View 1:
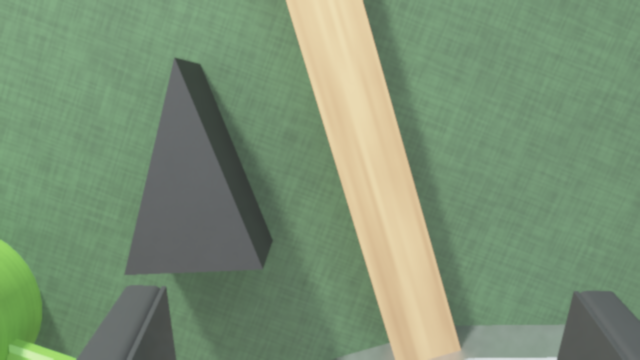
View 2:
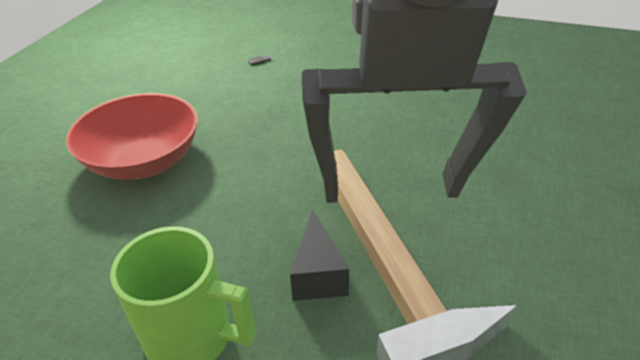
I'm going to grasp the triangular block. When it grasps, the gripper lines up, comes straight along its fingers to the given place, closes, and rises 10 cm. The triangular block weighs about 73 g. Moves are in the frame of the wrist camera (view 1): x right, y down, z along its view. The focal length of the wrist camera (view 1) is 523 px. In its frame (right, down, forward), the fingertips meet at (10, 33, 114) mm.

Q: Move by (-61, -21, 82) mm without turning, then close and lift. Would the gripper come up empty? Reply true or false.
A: false

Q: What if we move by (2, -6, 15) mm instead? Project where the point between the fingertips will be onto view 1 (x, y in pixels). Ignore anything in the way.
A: (369, 287)

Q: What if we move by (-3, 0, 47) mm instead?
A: (345, 286)
